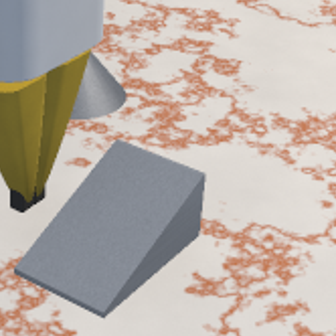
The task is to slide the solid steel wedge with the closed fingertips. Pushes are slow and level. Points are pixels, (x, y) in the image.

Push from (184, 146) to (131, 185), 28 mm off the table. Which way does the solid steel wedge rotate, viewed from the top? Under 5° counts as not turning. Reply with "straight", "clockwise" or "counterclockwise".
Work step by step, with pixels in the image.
In the image, it goes mostly left.
The center of mass is at (124, 222). Projected to the push's height, it's at (126, 190).
The push's line passes through the center of mass.
Pushing left, through the center of mass, slides it with almost no turn.
Answer: straight
